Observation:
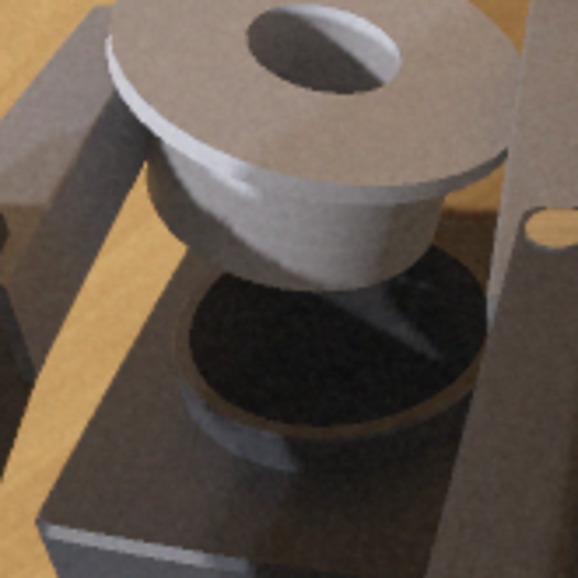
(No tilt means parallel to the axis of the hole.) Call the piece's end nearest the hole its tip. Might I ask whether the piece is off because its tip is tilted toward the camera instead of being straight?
No

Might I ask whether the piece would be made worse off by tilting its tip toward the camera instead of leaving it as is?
No

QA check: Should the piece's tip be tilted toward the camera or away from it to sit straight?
The tip should be tilted 6° toward the camera.

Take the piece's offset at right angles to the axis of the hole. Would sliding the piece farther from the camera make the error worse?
No

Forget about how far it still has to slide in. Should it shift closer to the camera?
No

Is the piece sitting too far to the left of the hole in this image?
Yes

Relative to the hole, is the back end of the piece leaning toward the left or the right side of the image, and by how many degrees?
Toward the right side, 16 degrees
